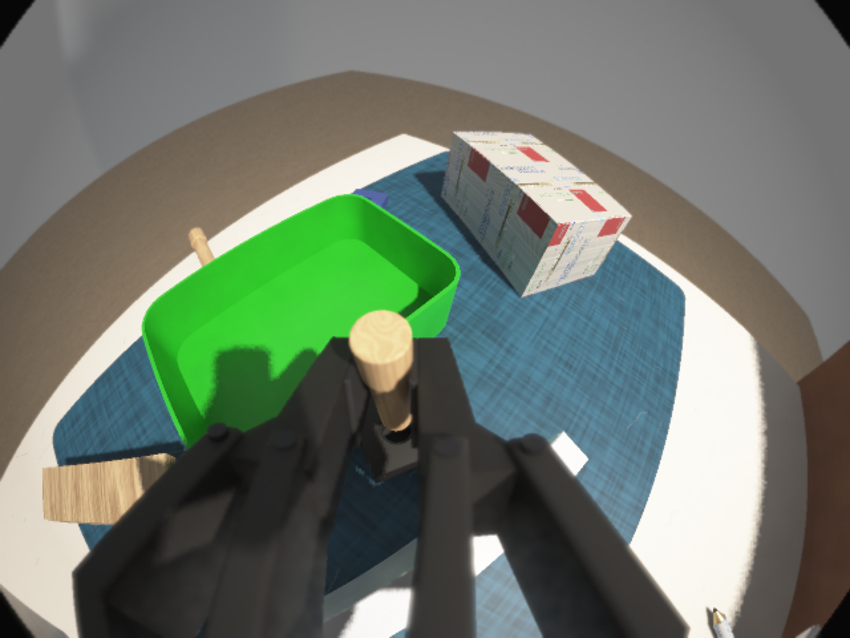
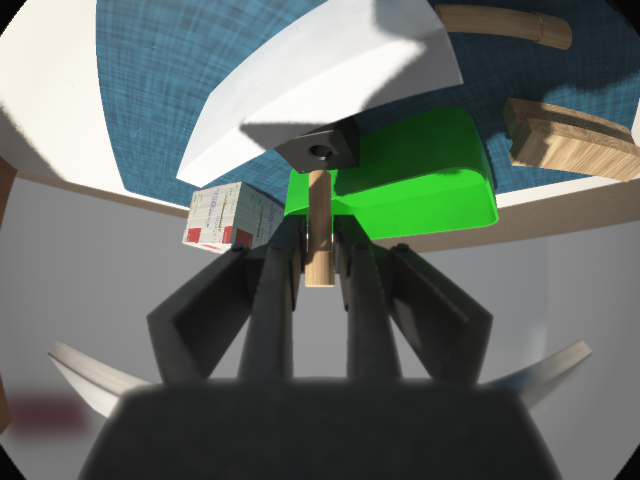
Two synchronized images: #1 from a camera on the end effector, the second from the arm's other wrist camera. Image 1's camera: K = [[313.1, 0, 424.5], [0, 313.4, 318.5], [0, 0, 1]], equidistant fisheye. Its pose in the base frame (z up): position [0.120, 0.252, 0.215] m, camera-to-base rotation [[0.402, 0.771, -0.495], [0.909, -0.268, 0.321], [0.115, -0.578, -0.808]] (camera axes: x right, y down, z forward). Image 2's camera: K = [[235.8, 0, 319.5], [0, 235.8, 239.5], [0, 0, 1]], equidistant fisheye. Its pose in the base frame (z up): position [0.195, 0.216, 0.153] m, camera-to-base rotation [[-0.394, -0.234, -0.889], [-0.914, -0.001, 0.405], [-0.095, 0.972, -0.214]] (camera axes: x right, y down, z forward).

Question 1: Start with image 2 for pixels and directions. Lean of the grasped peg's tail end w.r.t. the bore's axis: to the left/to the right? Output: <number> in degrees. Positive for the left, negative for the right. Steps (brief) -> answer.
Tip at (320, 175)
50 mm back along its center line: (320, 260)
If it were straight, that would be at (311, 260)
The difference has a component of 9.0 px to the right
At about 1.89 px/mm, that's 9.0 / 1.89 = 4.8 mm
Its tail end leans asin(4.8 / 50) = 6° that way, so its tip points to the left
Answer: -6
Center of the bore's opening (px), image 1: (396, 427)
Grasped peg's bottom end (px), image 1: (396, 416)
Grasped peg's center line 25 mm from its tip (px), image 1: (391, 394)
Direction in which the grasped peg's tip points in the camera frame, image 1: [-0.02, 0.58, 0.81]
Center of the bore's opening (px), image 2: (321, 152)
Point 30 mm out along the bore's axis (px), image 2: (316, 196)
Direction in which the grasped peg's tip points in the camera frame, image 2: [0.00, -0.98, 0.21]
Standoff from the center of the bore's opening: 15.9 mm
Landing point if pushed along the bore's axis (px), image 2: (322, 153)
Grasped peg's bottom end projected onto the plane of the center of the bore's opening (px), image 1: (395, 426)
